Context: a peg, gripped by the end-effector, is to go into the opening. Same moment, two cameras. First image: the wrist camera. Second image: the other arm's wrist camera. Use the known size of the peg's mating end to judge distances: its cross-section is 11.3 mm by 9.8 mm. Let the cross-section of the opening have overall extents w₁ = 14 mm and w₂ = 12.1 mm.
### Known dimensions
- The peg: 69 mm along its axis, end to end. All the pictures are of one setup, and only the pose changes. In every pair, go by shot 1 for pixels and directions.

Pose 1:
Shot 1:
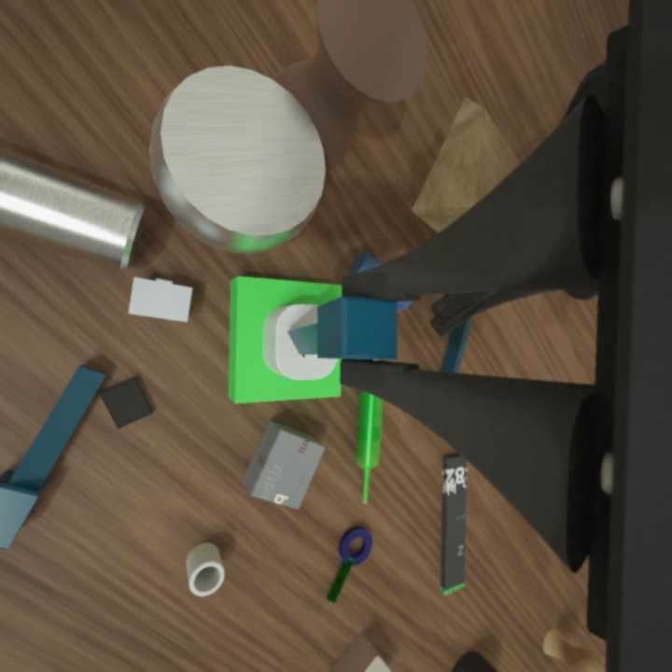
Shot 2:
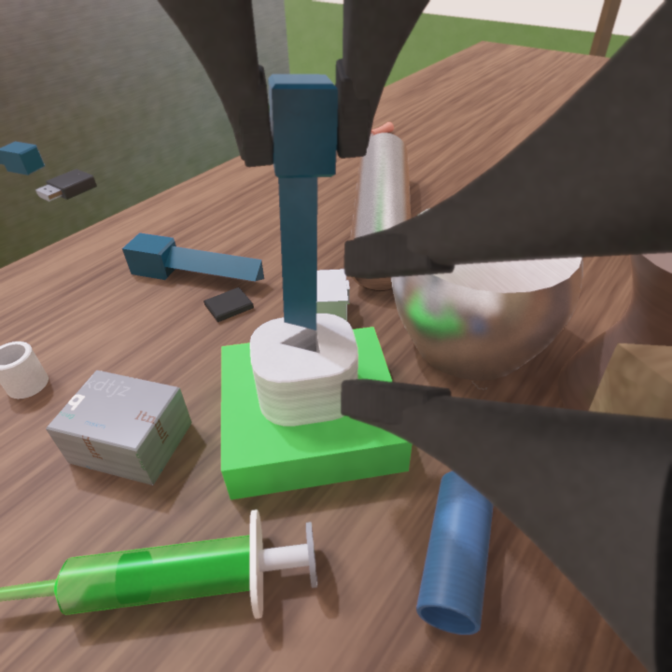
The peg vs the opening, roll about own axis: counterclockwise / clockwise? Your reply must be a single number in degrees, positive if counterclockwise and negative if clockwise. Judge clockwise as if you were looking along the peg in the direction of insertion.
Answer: -1

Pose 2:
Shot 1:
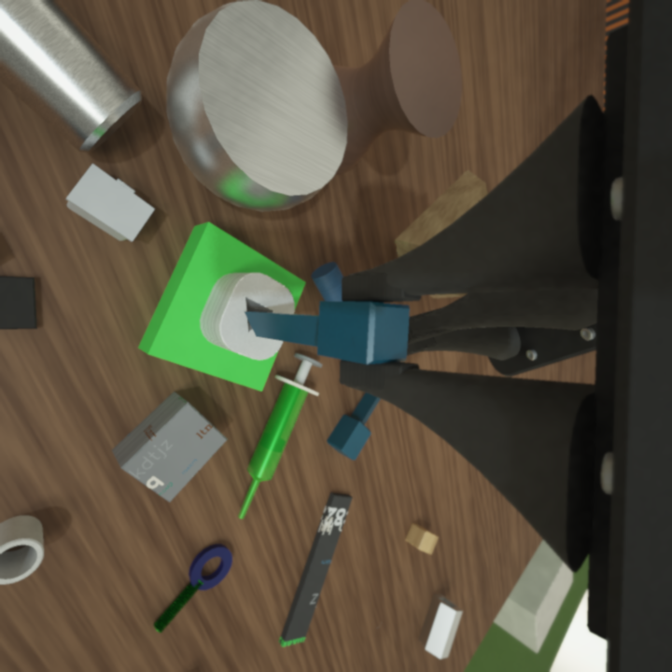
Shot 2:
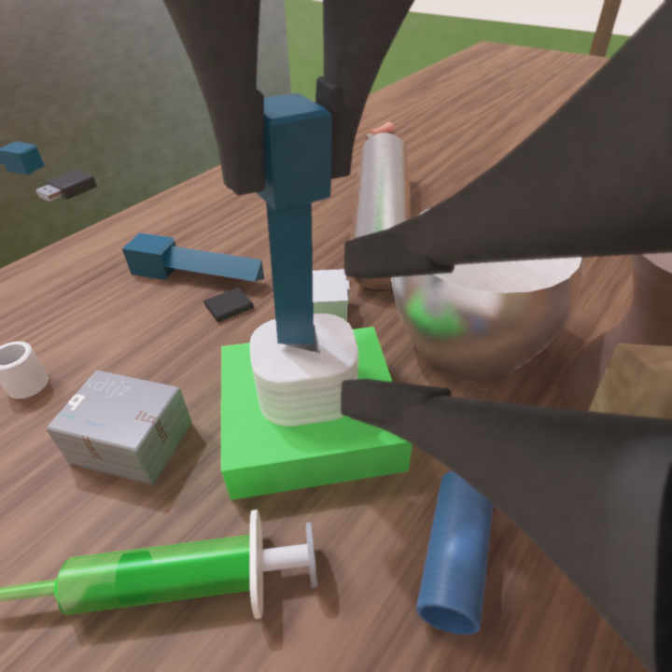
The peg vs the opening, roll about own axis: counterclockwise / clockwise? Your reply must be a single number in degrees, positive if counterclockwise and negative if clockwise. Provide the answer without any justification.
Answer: 22

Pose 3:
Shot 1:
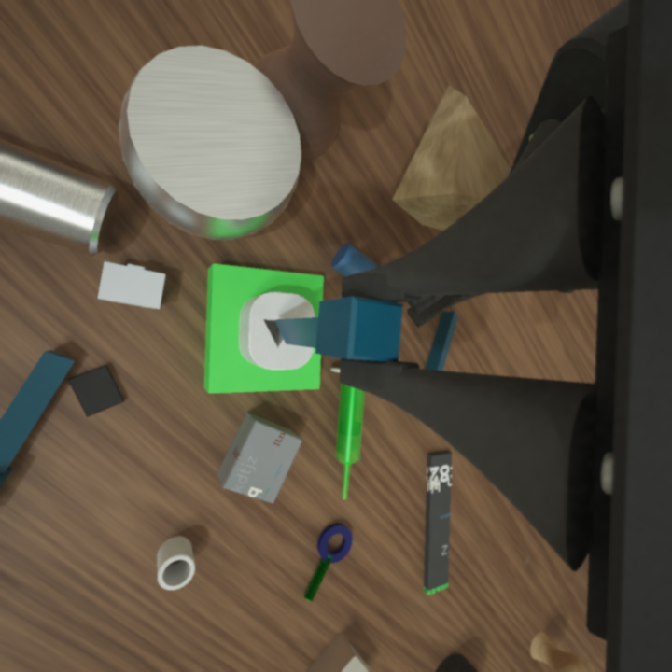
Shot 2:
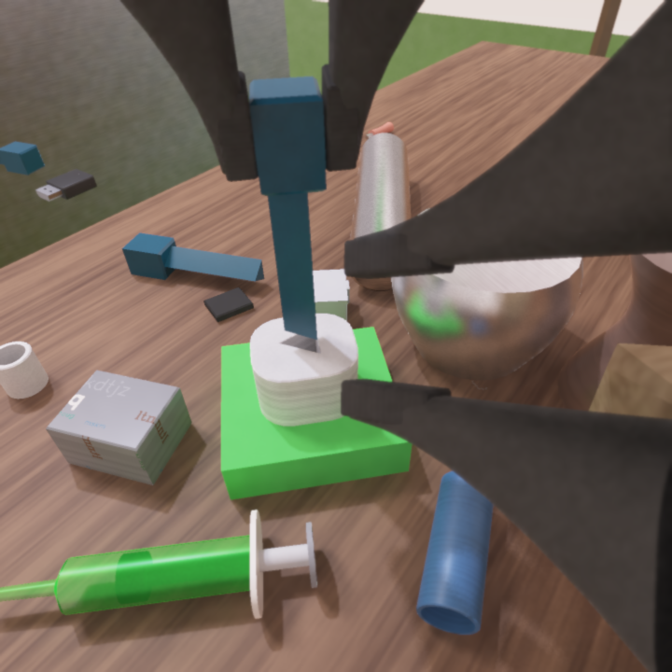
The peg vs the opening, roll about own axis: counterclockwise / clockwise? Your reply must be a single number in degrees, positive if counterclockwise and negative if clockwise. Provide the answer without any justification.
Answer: -3
